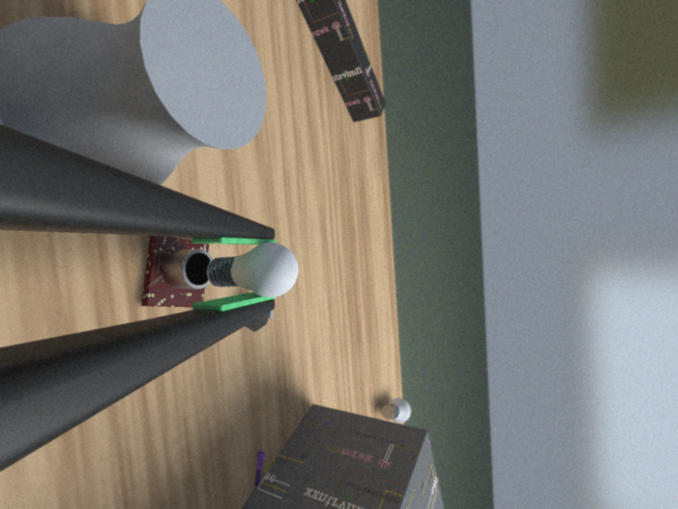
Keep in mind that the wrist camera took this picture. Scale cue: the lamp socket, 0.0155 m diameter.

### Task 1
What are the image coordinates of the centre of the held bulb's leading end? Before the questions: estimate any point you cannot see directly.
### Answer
[216, 272]
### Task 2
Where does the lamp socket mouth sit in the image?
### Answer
[199, 269]
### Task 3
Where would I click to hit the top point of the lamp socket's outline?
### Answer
[199, 252]
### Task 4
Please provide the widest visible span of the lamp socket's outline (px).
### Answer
33 px
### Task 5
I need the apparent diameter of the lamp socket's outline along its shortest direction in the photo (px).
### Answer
27 px
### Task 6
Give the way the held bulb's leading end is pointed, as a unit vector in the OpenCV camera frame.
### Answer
[-0.92, 0.06, 0.38]
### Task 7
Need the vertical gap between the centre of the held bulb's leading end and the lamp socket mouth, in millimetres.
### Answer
9.0 mm
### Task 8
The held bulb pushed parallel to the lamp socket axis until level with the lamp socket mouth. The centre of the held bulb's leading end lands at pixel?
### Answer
[203, 272]
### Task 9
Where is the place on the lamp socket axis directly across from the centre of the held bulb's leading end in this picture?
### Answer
[212, 269]
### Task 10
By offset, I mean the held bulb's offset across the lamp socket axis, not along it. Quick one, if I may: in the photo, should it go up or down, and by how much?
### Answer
Up, 1.5 mm
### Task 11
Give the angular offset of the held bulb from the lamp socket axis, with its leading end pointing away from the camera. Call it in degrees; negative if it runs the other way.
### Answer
-9
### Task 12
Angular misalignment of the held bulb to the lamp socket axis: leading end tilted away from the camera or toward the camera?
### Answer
toward
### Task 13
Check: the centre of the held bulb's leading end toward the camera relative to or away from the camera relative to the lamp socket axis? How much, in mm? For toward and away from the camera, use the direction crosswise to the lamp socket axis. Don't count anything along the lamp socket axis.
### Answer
away, 2.5 mm
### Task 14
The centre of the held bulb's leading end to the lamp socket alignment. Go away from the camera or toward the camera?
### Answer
toward
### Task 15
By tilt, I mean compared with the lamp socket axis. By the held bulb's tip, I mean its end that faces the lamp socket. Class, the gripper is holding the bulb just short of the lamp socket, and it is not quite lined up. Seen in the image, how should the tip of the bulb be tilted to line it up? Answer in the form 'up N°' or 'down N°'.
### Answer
up 3°
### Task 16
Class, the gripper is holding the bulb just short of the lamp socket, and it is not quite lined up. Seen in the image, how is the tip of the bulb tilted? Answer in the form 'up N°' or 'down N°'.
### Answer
down 3°
